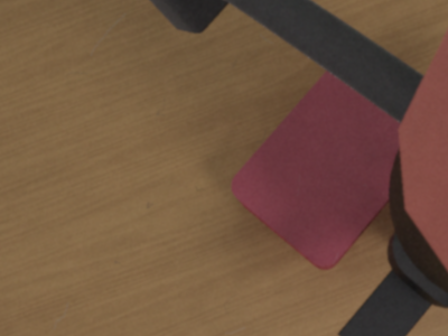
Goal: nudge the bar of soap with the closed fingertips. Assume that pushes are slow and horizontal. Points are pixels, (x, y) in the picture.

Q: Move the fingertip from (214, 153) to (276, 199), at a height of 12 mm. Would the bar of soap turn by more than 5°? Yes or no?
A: Yes
